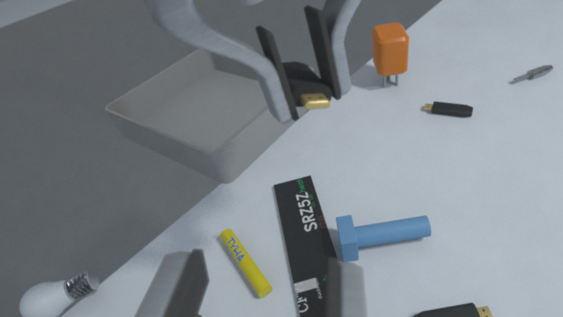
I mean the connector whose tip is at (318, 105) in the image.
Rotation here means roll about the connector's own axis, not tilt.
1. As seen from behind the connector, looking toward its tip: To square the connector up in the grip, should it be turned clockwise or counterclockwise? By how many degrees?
Clockwise, 19 degrees
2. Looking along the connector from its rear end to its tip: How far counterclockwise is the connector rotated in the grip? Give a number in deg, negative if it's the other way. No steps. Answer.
19
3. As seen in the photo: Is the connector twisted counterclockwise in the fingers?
No
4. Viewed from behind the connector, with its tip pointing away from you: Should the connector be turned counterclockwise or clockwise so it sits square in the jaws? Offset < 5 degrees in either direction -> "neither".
Clockwise
